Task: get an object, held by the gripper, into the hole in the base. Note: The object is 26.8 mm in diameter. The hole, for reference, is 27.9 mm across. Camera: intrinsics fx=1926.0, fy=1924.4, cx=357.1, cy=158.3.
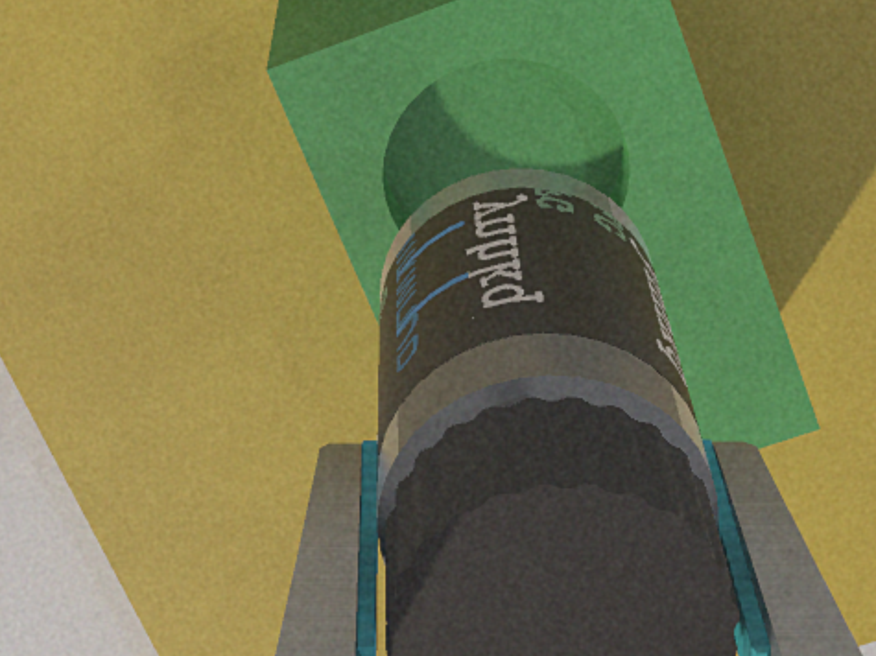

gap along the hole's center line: 29.0 mm
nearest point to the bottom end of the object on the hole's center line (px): (521, 291)
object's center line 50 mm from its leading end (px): (555, 585)
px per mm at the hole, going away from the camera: 8.1
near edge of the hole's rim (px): (490, 60)
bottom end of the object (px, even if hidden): (515, 284)
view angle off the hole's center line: 24 degrees
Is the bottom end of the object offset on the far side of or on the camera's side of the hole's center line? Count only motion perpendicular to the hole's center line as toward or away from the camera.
camera's side
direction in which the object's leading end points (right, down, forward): [0.02, -0.39, 0.92]
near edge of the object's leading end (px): (501, 180)
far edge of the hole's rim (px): (520, 284)
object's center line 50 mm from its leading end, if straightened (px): (555, 585)
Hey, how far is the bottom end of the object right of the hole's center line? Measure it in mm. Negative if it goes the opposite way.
-0.5
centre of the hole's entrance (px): (505, 174)
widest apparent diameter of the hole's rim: 247 px
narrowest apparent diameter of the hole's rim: 224 px
